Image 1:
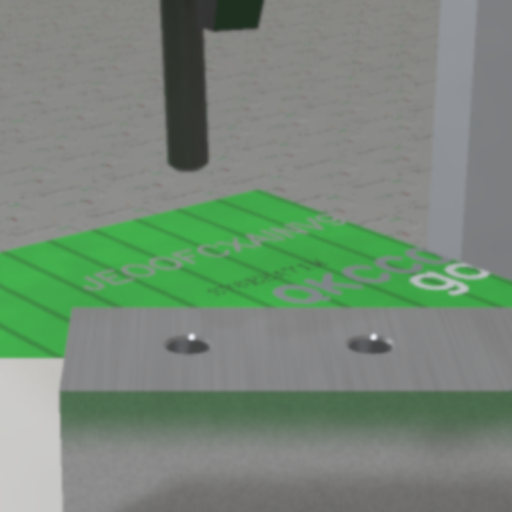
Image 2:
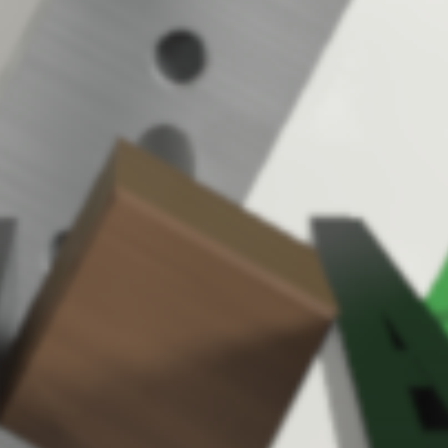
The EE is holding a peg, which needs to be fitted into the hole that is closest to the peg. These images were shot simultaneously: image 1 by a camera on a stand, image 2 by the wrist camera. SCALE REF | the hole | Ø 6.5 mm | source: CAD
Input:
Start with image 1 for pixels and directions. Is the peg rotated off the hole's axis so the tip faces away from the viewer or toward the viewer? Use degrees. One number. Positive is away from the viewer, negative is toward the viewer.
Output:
1
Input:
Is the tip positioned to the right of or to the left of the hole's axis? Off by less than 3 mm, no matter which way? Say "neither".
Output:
neither
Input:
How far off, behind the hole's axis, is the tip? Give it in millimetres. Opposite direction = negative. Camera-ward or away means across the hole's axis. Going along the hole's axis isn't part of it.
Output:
-2
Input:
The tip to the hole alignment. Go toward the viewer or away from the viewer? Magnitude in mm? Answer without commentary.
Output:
away, 2 mm
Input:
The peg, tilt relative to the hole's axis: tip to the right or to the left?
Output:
right
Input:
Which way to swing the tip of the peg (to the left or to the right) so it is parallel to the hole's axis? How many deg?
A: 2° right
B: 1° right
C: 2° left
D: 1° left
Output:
C
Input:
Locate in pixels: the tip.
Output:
[188, 167]
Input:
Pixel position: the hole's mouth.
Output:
[188, 344]
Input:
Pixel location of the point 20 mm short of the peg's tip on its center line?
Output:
[182, 26]
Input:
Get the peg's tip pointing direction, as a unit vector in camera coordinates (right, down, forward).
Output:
[0.04, 0.91, 0.41]
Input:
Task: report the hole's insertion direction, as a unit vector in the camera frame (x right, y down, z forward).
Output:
[0.00, 0.92, 0.39]
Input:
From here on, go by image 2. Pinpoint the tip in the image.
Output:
[163, 152]
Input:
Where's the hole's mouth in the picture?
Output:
[180, 58]
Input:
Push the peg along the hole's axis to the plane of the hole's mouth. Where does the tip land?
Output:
[162, 49]
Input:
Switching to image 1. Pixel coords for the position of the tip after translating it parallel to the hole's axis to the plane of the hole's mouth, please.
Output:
[188, 350]
